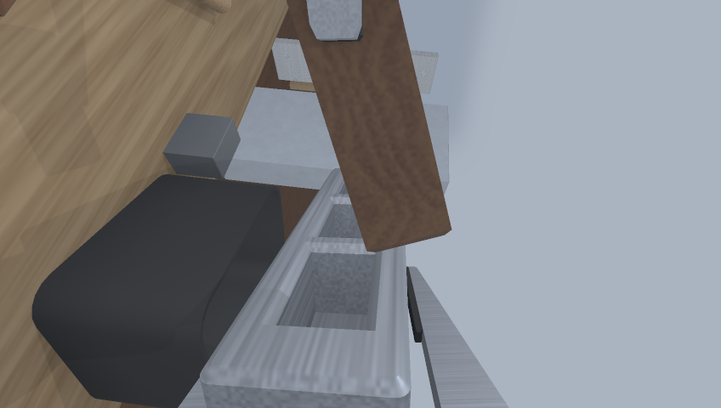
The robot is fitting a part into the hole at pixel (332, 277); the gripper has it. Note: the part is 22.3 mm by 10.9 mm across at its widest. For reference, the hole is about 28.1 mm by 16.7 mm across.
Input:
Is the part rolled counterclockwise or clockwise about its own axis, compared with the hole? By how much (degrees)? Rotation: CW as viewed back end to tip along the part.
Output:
4° counterclockwise
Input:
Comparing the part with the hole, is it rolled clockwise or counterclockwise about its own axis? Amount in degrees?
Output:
4° counterclockwise
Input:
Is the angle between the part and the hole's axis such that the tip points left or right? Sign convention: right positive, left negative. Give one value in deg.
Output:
16
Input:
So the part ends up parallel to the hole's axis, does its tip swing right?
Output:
No
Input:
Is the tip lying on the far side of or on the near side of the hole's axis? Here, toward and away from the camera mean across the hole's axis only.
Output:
Near side
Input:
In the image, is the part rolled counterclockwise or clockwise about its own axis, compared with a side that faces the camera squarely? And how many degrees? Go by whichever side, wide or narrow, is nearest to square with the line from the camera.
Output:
1° clockwise
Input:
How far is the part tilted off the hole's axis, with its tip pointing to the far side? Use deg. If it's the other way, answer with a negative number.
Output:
-3
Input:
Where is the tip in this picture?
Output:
[403, 215]
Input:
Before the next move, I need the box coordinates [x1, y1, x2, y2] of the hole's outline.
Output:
[274, 245, 374, 322]
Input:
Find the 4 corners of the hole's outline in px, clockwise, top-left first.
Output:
[310, 245], [374, 247], [364, 322], [274, 317]
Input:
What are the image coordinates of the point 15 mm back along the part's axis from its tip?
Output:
[377, 121]
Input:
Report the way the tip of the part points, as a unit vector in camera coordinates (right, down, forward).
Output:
[0.28, 0.91, 0.30]
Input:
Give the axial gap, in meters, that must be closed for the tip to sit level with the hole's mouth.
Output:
0.021 m
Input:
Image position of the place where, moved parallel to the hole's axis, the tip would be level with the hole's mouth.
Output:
[399, 325]
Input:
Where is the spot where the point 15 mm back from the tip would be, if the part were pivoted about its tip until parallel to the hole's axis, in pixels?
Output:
[406, 117]
